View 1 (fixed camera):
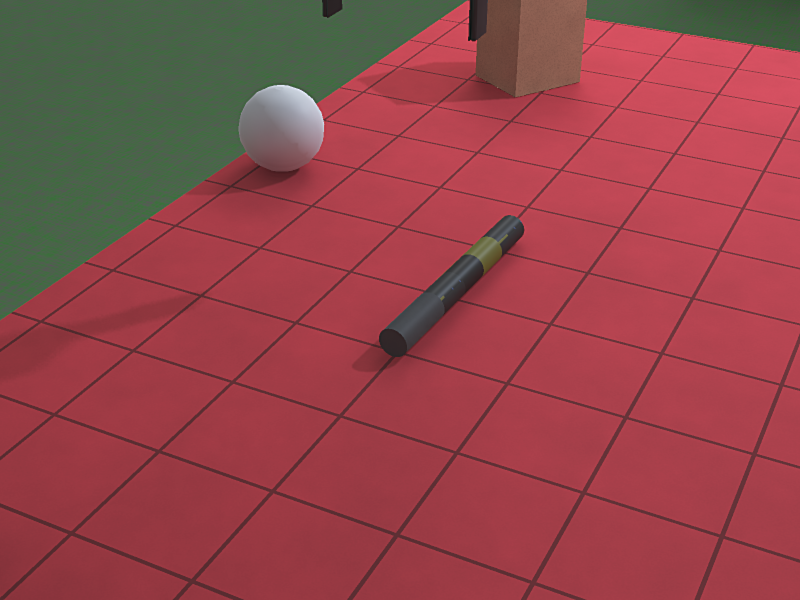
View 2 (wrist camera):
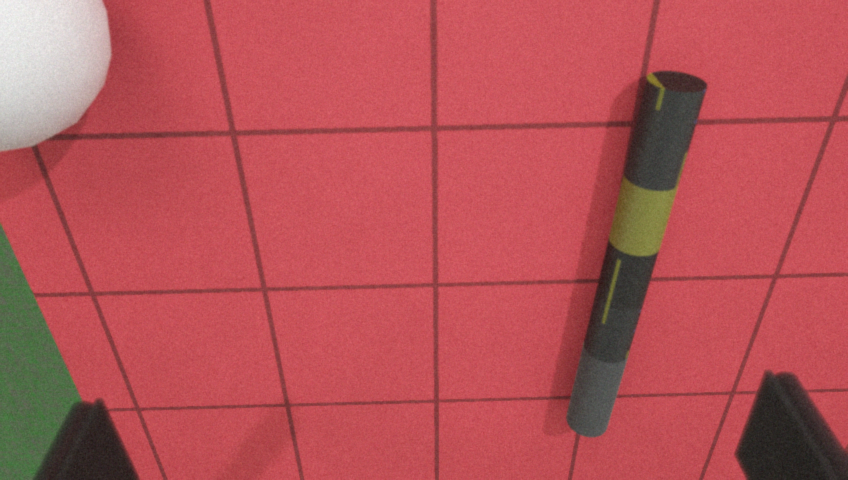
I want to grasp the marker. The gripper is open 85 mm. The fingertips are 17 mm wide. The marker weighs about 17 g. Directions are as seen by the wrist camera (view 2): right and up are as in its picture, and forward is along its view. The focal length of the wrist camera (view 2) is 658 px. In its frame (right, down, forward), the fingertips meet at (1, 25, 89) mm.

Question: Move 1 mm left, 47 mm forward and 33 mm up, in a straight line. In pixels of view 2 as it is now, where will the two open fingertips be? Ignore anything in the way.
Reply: (220, 213) and (630, 195)

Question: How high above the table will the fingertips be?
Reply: 63 mm

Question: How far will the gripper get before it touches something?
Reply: All the way
